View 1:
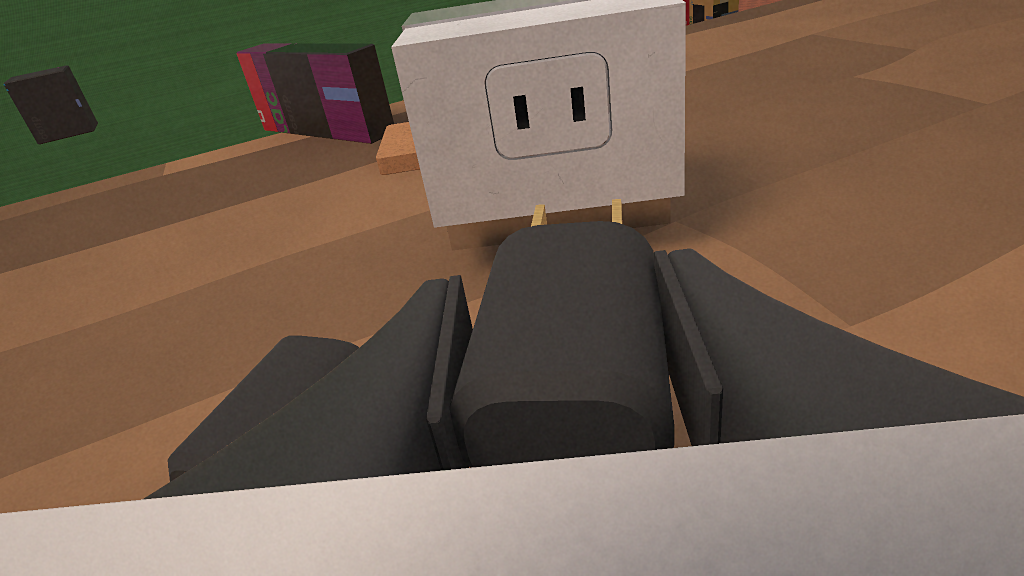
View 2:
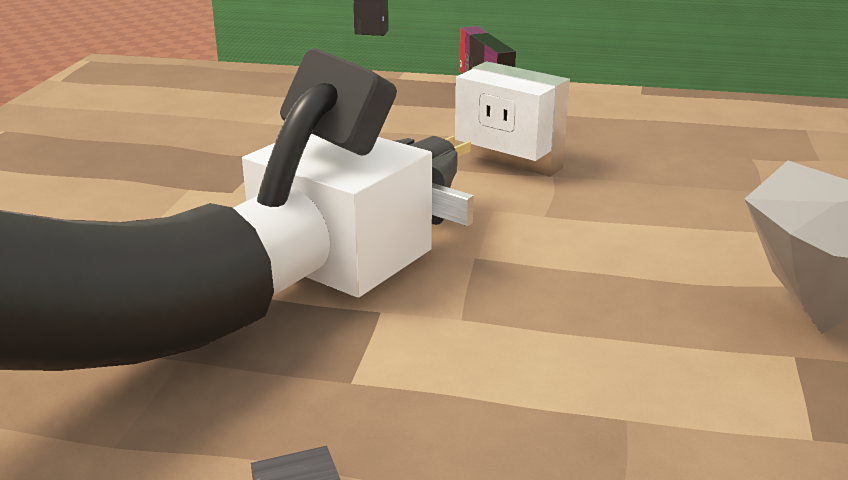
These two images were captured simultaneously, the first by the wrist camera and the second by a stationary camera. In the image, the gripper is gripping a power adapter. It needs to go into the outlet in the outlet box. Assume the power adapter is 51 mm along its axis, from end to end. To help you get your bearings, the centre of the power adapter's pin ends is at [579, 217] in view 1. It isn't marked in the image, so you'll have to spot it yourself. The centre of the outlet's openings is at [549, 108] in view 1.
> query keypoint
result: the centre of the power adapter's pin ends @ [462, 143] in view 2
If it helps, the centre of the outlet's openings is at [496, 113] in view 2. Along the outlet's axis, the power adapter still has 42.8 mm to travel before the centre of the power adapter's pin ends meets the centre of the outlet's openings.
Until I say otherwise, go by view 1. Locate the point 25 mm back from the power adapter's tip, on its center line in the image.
[571, 302]
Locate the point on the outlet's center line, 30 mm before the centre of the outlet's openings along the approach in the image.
[557, 158]
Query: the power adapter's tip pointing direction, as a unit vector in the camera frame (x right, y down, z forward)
[0.13, -0.55, 0.82]
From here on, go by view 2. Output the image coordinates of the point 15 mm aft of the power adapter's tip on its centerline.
[445, 150]
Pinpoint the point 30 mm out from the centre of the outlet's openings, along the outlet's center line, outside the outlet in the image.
[470, 126]
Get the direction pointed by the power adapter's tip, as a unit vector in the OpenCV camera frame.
[0.69, -0.34, 0.64]
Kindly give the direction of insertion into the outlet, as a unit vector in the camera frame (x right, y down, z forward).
[0.59, -0.38, 0.72]
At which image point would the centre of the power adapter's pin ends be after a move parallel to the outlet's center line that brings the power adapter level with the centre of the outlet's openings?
[499, 122]
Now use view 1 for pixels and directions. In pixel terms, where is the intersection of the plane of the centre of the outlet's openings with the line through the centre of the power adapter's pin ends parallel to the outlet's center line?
[563, 133]
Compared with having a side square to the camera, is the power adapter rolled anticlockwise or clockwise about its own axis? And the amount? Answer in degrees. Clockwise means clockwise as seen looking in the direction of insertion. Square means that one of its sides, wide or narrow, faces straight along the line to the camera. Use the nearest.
9° anticlockwise
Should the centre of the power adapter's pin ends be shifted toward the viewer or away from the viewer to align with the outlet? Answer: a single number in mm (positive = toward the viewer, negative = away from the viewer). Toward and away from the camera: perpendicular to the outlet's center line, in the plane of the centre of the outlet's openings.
+6
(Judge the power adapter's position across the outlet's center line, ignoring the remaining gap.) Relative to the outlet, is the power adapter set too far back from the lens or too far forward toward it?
Too far back from the lens, 6 mm.
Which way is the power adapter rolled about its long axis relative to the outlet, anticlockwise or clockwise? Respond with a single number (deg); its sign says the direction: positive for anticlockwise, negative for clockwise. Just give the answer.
0
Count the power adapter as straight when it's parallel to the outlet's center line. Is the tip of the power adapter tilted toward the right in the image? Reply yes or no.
yes
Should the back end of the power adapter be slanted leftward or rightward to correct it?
It should be slanted rightward.
